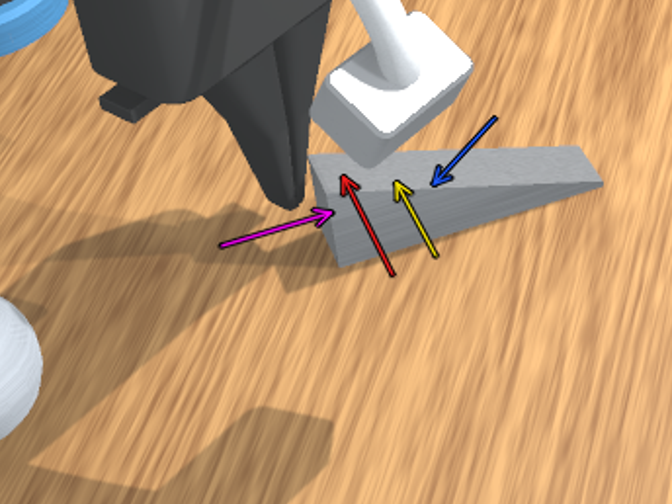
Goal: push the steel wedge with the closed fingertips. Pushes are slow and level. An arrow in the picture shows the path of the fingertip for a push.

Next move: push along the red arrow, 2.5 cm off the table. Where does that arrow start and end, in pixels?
From [392, 274] to [343, 177]

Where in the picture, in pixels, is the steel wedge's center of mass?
[422, 194]

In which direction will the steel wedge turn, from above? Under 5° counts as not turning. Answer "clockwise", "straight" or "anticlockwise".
clockwise
